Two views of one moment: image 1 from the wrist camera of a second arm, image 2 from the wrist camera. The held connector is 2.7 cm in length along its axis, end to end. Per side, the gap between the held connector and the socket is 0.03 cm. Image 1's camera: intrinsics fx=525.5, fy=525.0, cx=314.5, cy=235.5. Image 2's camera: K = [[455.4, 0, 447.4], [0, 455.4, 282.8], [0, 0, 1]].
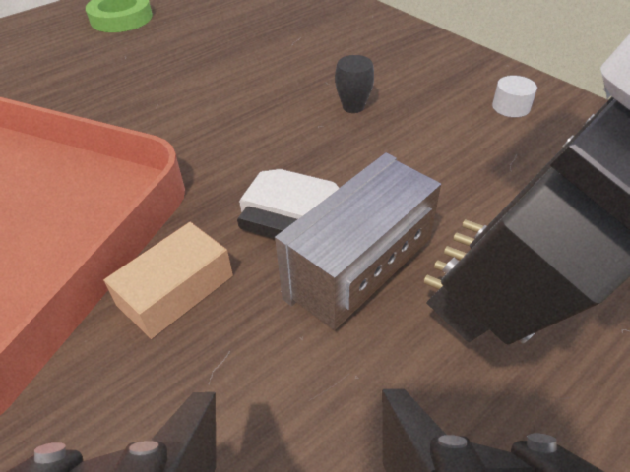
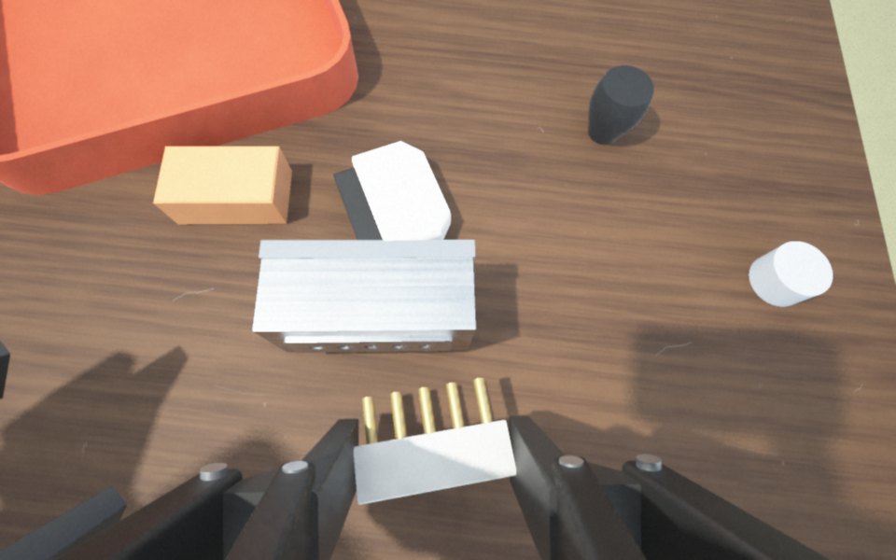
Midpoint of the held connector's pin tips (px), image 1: (445, 250)
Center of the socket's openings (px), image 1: (392, 258)
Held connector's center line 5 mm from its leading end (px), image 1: (459, 255)
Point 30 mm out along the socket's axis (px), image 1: (465, 303)
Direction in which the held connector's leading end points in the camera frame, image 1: [-0.82, -0.35, 0.45]
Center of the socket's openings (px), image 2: (371, 347)
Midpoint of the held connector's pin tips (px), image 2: (423, 388)
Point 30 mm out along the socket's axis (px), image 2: (367, 455)
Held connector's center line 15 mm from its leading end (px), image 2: (431, 443)
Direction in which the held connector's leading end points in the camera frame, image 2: [-0.17, -0.91, 0.38]
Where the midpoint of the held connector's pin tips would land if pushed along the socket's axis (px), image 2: (423, 346)
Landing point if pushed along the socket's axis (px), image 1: (417, 233)

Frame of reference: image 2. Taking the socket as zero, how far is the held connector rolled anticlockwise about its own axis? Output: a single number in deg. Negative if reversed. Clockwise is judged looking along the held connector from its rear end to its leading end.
0

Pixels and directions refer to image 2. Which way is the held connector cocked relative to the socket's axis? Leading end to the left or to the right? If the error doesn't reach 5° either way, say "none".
Left

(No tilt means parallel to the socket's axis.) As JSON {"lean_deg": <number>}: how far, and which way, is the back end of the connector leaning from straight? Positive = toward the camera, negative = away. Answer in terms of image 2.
{"lean_deg": 5}

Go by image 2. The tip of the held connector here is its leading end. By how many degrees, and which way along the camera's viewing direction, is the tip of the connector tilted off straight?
5° away from the camera

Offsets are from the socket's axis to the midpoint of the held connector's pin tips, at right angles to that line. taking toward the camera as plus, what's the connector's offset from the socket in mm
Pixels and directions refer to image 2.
+1.7 mm

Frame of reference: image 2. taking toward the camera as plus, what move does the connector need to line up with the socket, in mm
-1.7 mm
